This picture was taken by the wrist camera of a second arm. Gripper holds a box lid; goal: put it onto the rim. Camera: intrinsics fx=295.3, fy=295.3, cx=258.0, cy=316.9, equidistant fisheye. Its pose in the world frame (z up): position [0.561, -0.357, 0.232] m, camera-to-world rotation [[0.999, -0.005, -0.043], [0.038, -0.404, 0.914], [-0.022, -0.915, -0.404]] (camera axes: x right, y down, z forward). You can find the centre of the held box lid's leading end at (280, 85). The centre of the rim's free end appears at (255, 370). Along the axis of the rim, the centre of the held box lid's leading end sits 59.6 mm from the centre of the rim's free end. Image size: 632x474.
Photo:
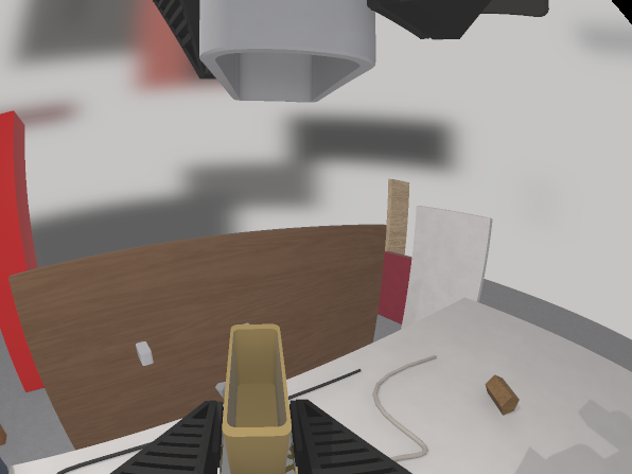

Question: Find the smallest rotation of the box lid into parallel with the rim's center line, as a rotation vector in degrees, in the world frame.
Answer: [0, 0, 0]

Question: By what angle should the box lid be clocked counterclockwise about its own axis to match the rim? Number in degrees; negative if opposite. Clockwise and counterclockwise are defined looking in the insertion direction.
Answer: +2

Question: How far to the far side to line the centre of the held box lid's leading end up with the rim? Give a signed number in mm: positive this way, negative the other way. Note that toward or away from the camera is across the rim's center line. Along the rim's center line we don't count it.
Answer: +0.8

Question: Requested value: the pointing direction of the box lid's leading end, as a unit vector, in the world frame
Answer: [-0.03, 0.18, -0.98]

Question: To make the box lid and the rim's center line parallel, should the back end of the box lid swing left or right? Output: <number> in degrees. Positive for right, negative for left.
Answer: 0

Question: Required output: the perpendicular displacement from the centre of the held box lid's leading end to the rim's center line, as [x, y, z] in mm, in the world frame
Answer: [-4.3, 0.8, 0.2]

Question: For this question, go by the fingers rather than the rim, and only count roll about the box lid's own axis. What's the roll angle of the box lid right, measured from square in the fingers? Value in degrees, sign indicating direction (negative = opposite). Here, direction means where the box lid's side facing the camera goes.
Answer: -30

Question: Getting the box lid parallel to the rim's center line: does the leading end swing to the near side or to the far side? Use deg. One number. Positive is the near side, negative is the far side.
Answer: 0

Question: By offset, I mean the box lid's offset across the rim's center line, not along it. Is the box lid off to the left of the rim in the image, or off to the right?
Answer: It's off to the right.

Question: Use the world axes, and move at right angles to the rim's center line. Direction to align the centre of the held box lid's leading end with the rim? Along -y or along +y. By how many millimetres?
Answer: 0.8 mm +y
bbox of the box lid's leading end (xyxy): [191, 52, 387, 103]
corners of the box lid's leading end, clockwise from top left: (191, 52), (387, 62), (315, 103), (234, 101)
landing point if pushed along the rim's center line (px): (273, 372)
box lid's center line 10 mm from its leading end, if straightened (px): (279, 31)
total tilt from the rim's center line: 0°
